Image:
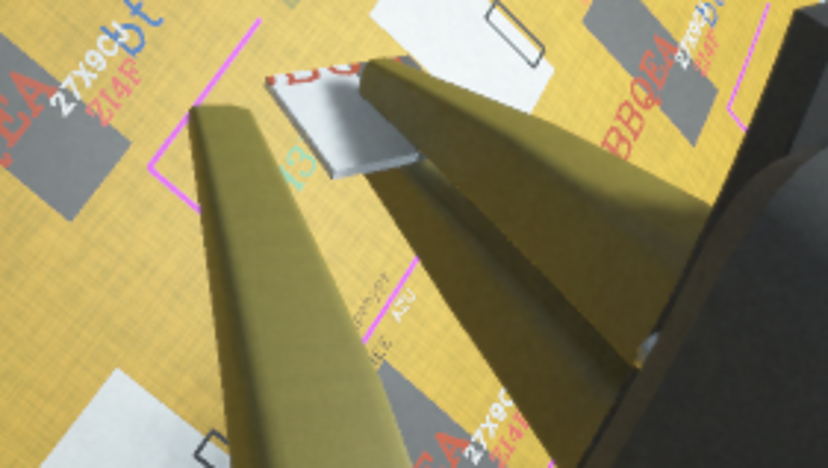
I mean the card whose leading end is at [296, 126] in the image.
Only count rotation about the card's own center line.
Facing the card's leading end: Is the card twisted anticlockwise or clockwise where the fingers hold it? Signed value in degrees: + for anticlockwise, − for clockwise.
-8

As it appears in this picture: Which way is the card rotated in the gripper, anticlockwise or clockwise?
Clockwise
